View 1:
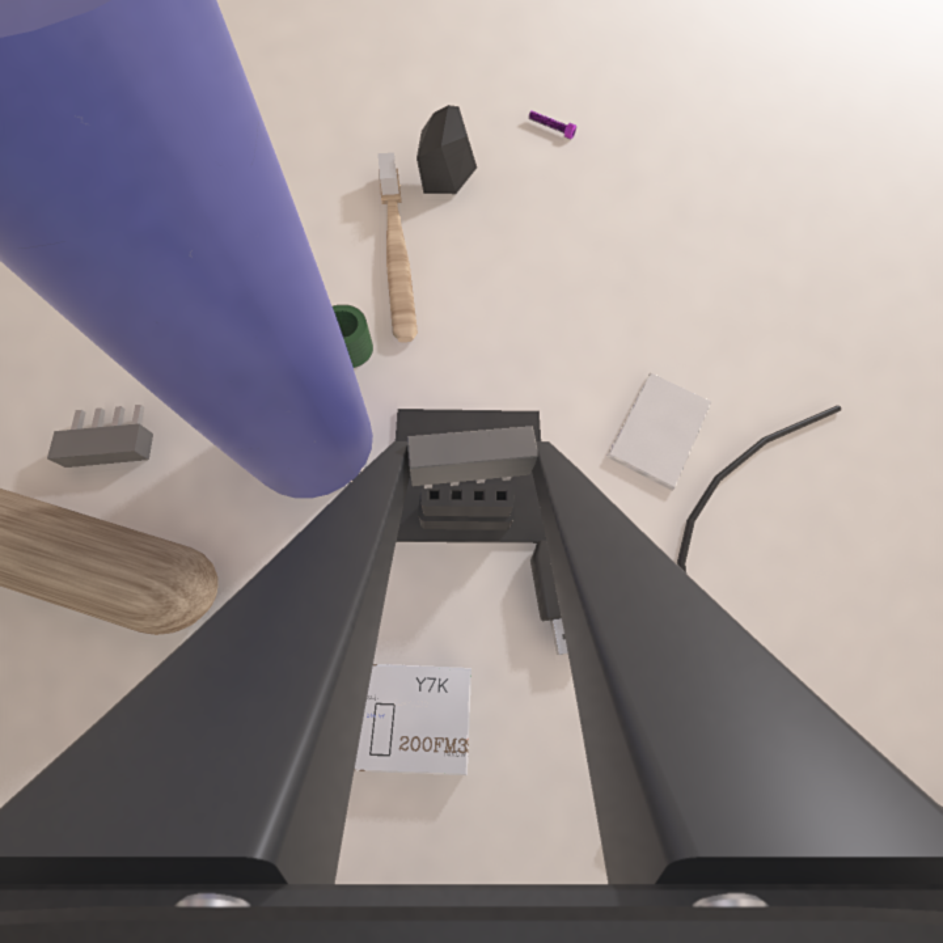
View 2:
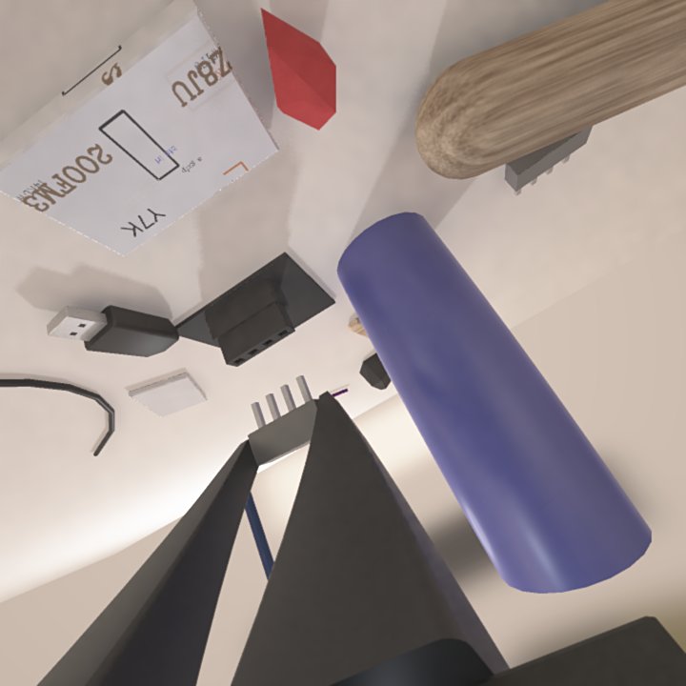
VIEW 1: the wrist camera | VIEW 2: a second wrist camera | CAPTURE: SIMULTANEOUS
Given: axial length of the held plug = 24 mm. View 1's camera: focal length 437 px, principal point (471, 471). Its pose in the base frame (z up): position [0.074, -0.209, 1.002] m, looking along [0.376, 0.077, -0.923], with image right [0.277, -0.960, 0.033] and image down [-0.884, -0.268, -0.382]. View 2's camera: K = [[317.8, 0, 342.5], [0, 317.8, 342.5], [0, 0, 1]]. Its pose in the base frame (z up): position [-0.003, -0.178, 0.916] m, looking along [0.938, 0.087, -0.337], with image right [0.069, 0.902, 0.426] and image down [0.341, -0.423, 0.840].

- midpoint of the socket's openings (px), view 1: (467, 494)
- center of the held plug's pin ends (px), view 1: (467, 480)
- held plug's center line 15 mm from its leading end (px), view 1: (470, 460)
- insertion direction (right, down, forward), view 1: [-0.03, 0.38, 0.92]
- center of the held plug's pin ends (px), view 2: (276, 390)
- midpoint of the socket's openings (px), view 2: (261, 347)
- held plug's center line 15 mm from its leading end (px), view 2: (289, 425)
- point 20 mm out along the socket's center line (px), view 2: (277, 388)
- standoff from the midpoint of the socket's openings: 21.4 mm
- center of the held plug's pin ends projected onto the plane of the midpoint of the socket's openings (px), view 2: (258, 345)
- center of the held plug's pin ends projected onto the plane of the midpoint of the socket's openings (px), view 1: (465, 502)

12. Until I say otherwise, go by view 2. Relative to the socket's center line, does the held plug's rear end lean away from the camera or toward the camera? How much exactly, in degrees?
away, 1°

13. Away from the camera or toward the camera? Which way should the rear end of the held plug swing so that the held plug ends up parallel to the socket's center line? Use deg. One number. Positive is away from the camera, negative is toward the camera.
-1

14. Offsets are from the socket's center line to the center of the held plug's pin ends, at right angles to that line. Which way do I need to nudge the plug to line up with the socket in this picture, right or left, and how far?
Right, 0.6 mm

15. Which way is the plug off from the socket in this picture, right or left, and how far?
Left, 0.6 mm

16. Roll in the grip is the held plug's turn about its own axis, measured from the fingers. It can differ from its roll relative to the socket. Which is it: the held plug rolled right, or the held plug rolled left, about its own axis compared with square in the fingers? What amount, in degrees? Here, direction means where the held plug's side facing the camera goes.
left, 8°

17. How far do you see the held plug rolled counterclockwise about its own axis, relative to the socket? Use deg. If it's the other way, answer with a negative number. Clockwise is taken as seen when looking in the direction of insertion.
+8

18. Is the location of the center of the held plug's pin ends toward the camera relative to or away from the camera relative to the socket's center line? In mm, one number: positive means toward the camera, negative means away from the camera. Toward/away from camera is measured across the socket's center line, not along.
+2.9

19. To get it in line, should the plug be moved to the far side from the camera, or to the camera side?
To the far side from the camera, 2.9 mm.

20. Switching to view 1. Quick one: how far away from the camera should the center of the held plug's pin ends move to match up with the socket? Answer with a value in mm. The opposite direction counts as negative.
+2.9

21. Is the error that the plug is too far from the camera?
No
